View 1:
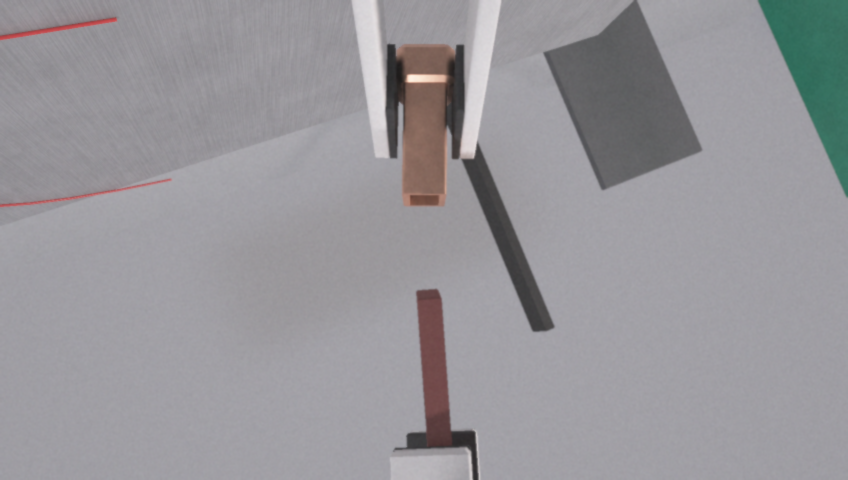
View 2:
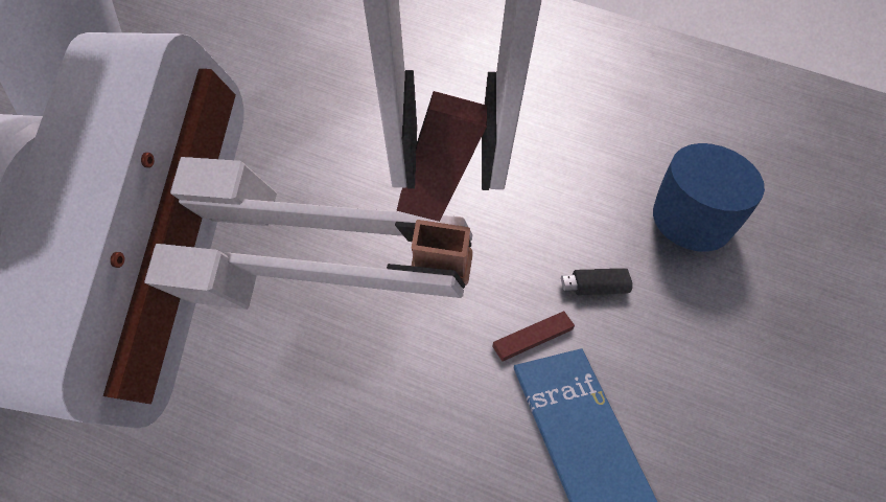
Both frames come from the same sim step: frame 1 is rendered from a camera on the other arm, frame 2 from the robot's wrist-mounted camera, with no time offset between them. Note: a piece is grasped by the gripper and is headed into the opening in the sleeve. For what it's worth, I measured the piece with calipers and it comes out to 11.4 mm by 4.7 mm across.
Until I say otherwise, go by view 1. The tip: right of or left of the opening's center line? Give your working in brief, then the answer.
Tip at x=428, y=293, opening at x=424, y=200
Gap along the axis ≈ 19.8 mm
Pushed straight in, it lands at x=429, y=195
Its miss has a component of 5.1 px right
Scale that way ≈ 4.81 px/mm
Offset = 5.1 / 4.81 = 1.1 mm
Answer: right
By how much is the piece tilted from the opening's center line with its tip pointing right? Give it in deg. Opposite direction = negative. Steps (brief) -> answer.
Tip at x=428, y=293
20 mm back along its center line: x=435, y=390
If it were straight, that would be at x=427, y=394
The difference has a component of 8.1 px right
At about 5.0 px/mm, that's 8.1 / 5.0 = 1.6 mm
Its tail end leans asin(1.6 / 20) = 5° that way, so its tip points left
Answer: -5
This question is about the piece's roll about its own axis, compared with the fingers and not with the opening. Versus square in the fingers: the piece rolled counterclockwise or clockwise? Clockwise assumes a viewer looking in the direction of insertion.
clockwise
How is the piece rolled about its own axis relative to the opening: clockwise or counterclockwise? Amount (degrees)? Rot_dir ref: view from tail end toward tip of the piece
2 degrees clockwise
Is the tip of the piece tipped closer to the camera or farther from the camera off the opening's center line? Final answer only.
closer
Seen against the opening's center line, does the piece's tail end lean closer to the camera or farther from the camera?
farther
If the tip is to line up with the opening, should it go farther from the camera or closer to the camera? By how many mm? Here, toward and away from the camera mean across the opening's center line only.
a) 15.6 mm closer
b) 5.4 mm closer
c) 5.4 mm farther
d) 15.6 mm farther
c
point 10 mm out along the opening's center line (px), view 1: x=423, y=247
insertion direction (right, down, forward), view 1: [0.01, -0.99, 0.11]
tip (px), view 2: x=419, y=208
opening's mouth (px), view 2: x=440, y=238
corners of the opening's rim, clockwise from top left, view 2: x=420, y=224, x=465, y=231, x=461, y=252, x=416, y=245
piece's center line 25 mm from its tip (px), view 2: x=436, y=166
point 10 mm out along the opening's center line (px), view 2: x=440, y=227
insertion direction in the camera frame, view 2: [0.01, 0.28, 0.96]
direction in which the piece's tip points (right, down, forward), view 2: [-0.18, 0.32, 0.93]
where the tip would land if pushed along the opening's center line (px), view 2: x=422, y=231
